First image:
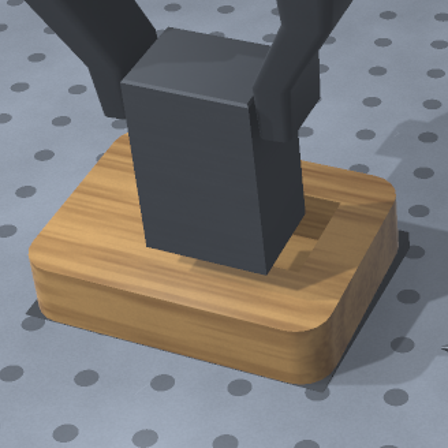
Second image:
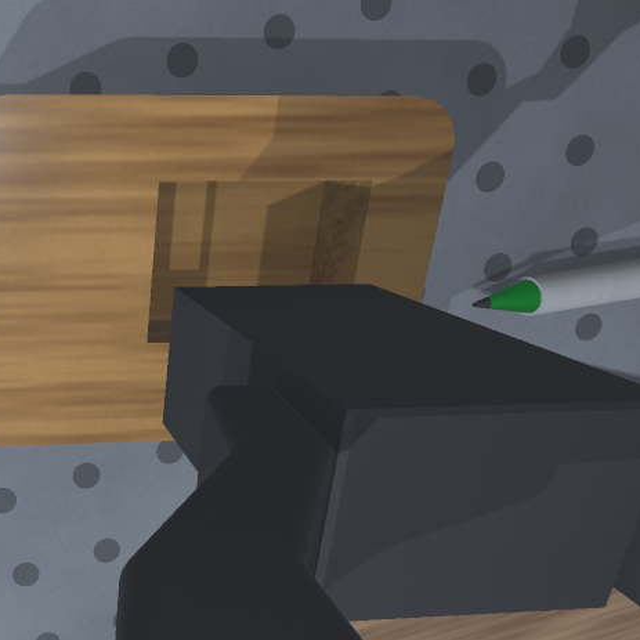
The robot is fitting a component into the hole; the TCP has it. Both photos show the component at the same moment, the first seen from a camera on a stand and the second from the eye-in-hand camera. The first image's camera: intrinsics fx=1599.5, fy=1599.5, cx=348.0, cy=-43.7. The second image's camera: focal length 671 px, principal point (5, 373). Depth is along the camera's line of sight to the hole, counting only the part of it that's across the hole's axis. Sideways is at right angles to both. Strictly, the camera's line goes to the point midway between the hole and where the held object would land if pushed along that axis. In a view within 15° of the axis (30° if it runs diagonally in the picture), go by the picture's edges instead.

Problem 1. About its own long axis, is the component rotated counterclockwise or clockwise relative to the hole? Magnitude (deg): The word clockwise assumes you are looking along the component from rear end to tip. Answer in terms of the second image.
0°
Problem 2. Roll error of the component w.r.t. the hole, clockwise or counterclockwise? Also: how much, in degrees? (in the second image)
0°
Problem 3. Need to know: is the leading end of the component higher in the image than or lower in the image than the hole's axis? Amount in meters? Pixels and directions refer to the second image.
0.0149 m lower
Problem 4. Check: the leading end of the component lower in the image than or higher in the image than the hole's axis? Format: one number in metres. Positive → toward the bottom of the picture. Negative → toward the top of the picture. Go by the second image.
0.0149
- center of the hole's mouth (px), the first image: (255, 221)
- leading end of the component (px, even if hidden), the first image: (226, 231)
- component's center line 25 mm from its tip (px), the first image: (218, 166)
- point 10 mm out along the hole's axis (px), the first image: (252, 197)
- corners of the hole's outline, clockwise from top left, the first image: (214, 175), (340, 202), (298, 272), (167, 241)
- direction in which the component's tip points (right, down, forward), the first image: [0.06, 0.85, 0.52]
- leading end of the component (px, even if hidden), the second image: (261, 354)
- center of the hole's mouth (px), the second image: (256, 264)
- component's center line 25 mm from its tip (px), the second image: (325, 400)
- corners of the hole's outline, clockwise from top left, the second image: (159, 181), (372, 180), (344, 338), (146, 343)
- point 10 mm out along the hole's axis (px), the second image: (278, 273)
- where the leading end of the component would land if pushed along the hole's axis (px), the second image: (242, 340)
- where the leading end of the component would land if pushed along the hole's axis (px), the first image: (229, 255)
